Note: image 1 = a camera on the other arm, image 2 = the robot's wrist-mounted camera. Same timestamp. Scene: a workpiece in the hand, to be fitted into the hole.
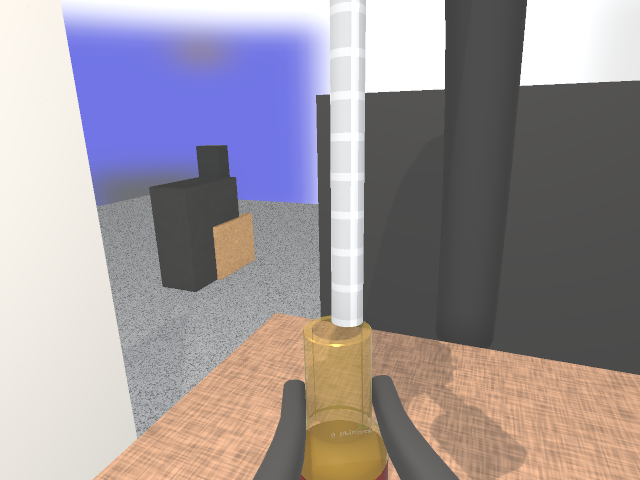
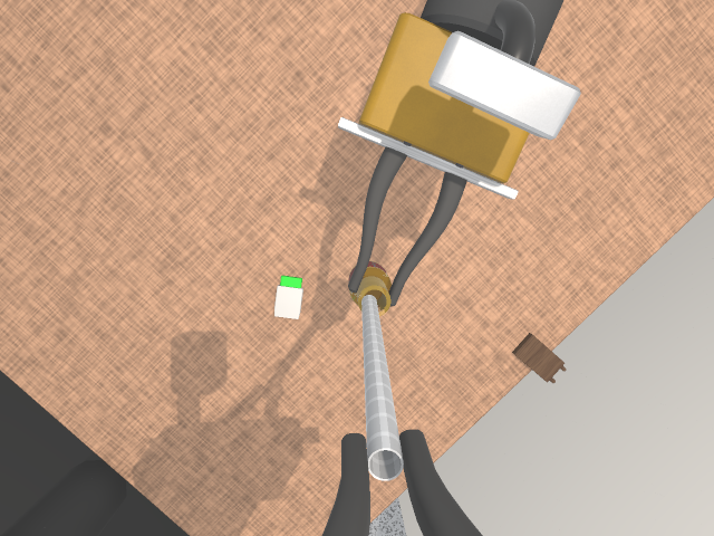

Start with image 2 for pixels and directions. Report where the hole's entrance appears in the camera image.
[374, 301]

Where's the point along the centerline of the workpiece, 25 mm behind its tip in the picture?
[370, 313]

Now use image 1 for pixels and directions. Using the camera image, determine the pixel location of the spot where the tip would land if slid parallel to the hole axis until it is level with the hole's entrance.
[347, 326]

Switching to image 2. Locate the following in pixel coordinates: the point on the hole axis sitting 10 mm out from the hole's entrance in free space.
[375, 305]

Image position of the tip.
[369, 302]

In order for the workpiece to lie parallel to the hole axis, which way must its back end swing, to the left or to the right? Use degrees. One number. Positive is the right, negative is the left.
2

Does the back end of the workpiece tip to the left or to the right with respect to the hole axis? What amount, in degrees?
Left, 2 deg

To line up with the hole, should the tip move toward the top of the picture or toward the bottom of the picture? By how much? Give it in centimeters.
0.0 cm

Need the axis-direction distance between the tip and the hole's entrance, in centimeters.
0.2 cm

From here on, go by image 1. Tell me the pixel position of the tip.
[347, 320]

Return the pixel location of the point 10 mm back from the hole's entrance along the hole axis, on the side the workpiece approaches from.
[336, 296]

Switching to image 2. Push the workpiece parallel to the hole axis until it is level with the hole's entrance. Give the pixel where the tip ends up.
[369, 301]

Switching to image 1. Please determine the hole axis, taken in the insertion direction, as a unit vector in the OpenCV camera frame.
[0.03, 0.97, 0.22]

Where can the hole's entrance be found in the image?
[337, 328]

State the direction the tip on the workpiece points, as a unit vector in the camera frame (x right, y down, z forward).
[0.01, 0.98, 0.19]

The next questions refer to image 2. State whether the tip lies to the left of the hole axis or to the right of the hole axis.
Left

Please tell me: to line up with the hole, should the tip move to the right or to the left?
Right

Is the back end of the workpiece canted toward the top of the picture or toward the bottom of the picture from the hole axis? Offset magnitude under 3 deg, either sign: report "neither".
neither
